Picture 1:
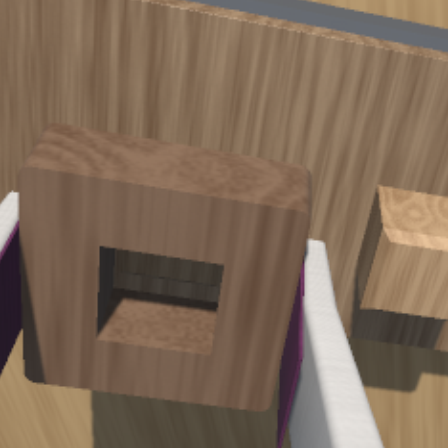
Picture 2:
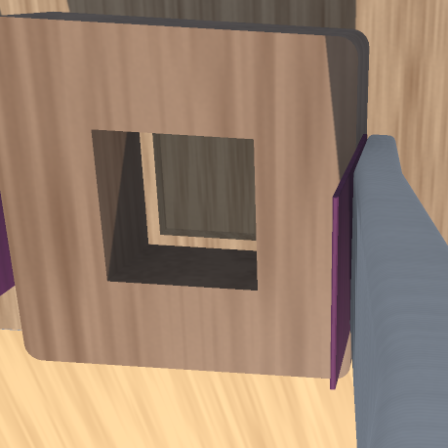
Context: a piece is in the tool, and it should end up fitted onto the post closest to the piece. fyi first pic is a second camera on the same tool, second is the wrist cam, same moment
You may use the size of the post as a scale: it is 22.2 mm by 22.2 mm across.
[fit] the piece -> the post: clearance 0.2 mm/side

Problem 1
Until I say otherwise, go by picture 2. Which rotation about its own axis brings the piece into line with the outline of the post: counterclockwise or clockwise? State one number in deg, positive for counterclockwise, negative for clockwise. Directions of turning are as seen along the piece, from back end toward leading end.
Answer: 0
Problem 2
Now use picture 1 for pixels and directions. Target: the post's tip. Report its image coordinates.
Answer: (172, 243)
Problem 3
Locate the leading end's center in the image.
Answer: (170, 252)
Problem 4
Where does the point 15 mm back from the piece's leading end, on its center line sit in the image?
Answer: (159, 296)
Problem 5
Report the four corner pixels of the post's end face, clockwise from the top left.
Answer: (131, 199), (220, 214), (210, 284), (126, 271)
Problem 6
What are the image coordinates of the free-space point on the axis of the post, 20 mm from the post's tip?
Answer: (158, 301)
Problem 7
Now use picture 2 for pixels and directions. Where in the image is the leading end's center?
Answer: (211, 183)
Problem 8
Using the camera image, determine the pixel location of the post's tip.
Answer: (216, 179)
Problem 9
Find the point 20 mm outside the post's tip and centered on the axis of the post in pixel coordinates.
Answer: (178, 214)
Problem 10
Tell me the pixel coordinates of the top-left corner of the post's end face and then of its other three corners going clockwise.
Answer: (159, 122), (269, 128), (271, 234), (166, 228)
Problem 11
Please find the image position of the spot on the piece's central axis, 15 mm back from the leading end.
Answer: (182, 208)
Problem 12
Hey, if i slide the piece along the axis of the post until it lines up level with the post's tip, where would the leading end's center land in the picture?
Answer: (216, 178)
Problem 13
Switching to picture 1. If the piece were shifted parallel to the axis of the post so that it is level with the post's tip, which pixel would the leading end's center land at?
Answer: (172, 244)
